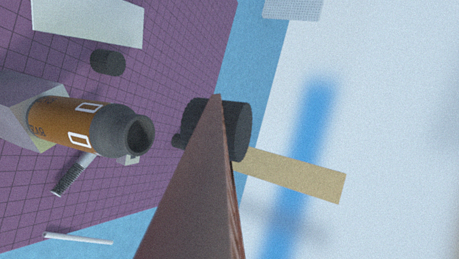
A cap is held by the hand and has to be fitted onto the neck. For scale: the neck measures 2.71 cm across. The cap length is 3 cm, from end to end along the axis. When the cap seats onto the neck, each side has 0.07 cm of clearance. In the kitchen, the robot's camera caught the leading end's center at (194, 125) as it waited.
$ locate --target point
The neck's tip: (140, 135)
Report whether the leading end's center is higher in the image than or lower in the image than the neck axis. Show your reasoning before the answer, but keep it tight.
Leading end at (194, 125), neck at (140, 135)
Gap along the axis ≈ 37.8 mm
Pushed straight on, it lands at (146, 117)
Its miss has a component of 18.8 px up in the image
Scale that way ≈ 1.55 px/mm
Offset = 18.8 / 1.55 = 12.1 mm
So: higher
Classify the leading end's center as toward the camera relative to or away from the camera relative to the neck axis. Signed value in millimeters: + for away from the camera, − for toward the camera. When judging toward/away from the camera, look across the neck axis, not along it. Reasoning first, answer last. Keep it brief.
Leading end at (194, 125), neck at (140, 135)
Gap along the axis ≈ 37.8 mm
Pushed straight on, it lands at (146, 117)
Its miss has a component of 1.9 px away from the camera
Scale that way ≈ 1.13 px/mm
Offset = 1.9 / 1.13 = 1.7 mm
So: 1.7
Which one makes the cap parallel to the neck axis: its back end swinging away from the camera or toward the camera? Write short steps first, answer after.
Leading end at (194, 125)
30 mm back along its center line: (244, 132)
If it were straight, that would be at (242, 132)
The difference has a component of 2.1 px away from the camera
At about 0.69 px/mm, that's 2.1 / 0.69 = 3.0 mm
Its back end leans asin(3.0 / 30) = 6° that way, so its leading end points toward the camera
So: toward
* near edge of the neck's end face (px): (124, 133)
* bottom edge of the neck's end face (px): (137, 155)
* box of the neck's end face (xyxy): [124, 115, 155, 155]
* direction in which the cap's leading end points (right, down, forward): [-0.92, -0.15, 0.35]
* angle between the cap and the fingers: 69 deg
